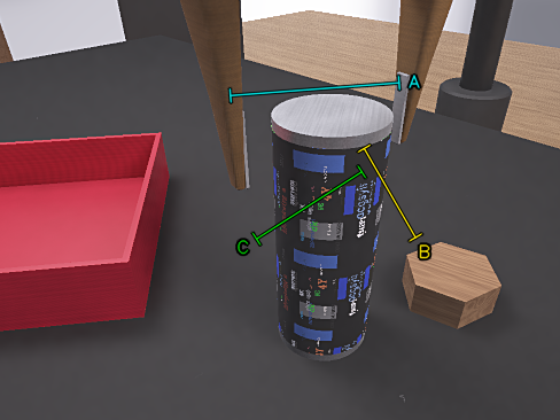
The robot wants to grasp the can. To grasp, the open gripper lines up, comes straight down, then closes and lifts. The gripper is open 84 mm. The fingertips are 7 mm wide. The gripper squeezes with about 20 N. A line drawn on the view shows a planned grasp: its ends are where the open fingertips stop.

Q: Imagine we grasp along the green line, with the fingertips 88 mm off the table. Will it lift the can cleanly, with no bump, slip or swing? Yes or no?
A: Yes
